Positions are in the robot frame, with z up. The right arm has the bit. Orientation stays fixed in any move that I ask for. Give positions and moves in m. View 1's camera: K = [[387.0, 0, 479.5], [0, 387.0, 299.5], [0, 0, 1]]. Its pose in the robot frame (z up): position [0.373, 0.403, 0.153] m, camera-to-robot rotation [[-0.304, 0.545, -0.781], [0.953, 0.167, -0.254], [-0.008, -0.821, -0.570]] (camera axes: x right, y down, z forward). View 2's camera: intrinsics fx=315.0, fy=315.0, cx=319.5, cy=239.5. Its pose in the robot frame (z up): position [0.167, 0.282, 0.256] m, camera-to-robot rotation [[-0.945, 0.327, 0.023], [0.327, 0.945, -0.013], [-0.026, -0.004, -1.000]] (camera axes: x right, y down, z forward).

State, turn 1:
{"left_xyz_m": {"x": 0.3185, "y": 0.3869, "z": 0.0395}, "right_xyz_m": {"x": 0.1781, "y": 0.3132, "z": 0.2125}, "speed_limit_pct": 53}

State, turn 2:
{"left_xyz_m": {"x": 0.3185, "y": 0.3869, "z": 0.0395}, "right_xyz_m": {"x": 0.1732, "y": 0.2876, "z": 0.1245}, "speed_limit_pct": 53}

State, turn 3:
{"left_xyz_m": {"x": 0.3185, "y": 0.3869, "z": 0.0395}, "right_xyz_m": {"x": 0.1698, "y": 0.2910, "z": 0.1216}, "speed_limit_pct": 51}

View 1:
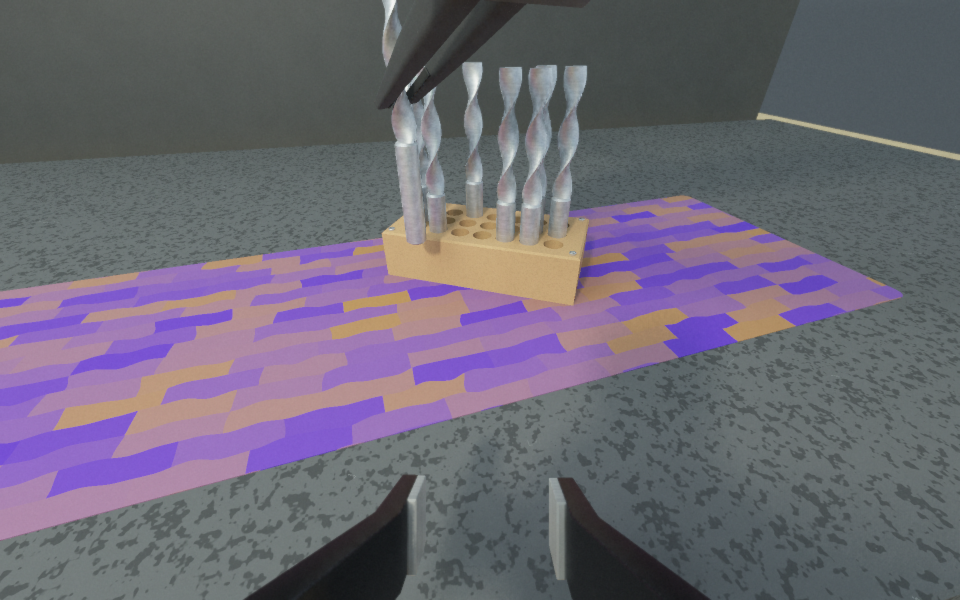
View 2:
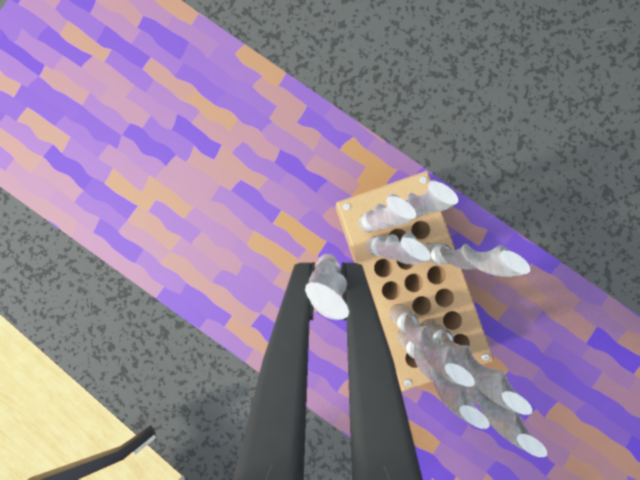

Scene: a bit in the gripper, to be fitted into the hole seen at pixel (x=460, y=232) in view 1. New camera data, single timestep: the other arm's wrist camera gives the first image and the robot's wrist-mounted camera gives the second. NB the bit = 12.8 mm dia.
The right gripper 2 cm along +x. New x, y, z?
{"x": 0.1898, "y": 0.2910, "z": 0.1216}
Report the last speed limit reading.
51%
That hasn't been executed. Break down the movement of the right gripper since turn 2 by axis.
{"x": -0.0034, "y": 0.0034, "z": -0.0029}
